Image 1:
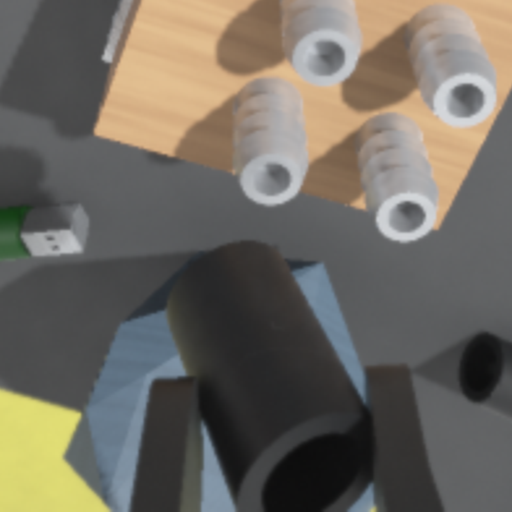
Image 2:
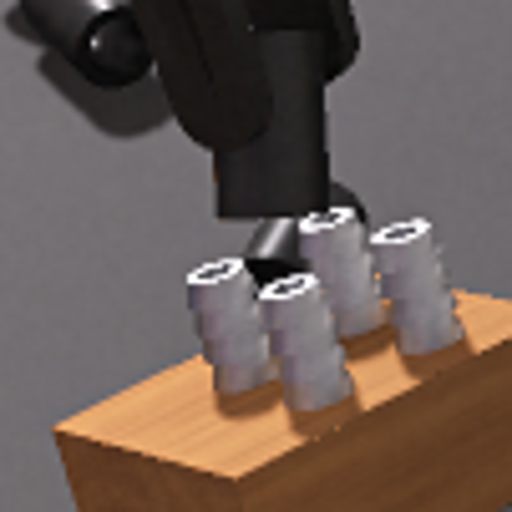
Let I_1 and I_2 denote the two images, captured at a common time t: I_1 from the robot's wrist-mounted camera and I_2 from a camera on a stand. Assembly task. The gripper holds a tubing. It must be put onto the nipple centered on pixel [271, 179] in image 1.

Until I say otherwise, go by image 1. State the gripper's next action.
Swing the tubing's rear end 20.0 degrees to the left, pivoting on its leading end. Shift the tubing 5.7 mm to the right and 6.4 mm toward the viewer. Then slide it straight on.
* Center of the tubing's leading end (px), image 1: (228, 293)
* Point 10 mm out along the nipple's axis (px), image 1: (274, 232)
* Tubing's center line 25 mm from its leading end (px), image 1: (310, 474)
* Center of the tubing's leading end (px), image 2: (274, 217)
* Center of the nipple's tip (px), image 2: (288, 287)
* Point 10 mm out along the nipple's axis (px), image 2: (268, 222)
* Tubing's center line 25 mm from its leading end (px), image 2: (262, 36)
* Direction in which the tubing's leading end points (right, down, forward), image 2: [0.07, 1.00, -0.01]
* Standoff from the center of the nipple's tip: 13.0 mm
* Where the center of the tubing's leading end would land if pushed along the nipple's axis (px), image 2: (300, 302)
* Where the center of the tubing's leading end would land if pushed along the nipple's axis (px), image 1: (229, 219)
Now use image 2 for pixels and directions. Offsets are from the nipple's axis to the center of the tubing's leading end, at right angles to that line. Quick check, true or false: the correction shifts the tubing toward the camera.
False
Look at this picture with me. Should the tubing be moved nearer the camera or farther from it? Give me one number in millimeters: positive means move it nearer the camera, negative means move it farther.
-8.6 mm
